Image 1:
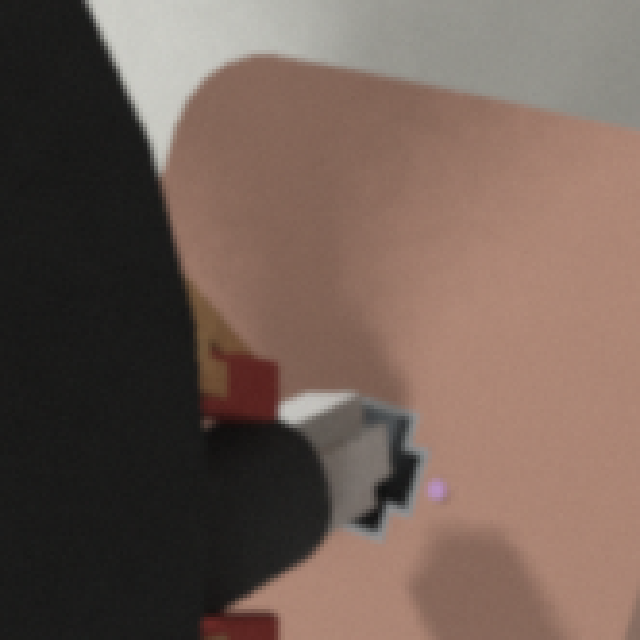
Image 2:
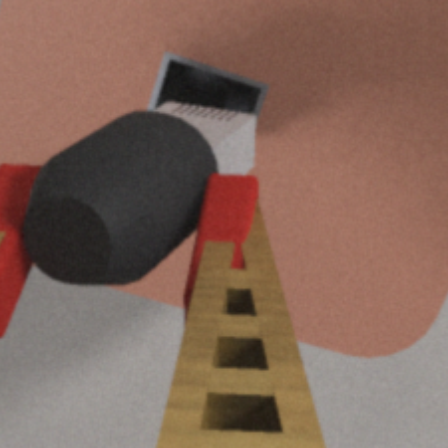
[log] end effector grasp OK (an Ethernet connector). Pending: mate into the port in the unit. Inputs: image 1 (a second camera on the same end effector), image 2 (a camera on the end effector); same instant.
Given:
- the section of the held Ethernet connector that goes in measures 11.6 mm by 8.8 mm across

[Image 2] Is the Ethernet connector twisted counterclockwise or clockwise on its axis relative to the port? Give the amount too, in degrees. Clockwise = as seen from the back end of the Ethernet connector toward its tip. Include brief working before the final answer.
Across its tip, its midline runs from [210, 166] to [212, 99]
Matched to the port, that would run from [201, 163] to [222, 102]
So it's rolled about 17° counterclockwise
So: Counterclockwise, 17°
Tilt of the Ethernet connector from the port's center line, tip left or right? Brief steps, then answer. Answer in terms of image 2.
Tip at [211, 133]
30 mm back along its center line: [96, 219]
If it were straight, that would be at [187, 255]
The difference has a component of 97.4 px left
At about 10.09 px/mm, that's 97.4 / 10.09 = 9.7 mm
Its back end leans asin(9.7 / 30) = 19° that way, so its tip points right
So: Right
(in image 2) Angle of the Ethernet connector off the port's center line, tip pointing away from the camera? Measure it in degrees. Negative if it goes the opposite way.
+2
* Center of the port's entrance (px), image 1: [363, 466]
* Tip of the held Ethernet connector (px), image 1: [340, 449]
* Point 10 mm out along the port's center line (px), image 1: [324, 460]
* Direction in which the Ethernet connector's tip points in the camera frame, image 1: [0.51, -0.28, 0.81]
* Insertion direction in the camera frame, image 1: [0.44, 0.03, 0.90]
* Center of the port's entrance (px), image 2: [207, 98]
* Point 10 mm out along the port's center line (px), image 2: [201, 130]
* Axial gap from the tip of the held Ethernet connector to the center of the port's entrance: 8.6 mm
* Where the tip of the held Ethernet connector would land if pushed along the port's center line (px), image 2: [216, 106]
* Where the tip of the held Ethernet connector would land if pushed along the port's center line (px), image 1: [372, 454]
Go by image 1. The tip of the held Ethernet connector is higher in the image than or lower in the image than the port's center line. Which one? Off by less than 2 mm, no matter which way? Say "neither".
neither
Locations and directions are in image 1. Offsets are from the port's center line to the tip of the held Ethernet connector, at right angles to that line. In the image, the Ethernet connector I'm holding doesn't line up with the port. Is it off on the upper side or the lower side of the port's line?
upper
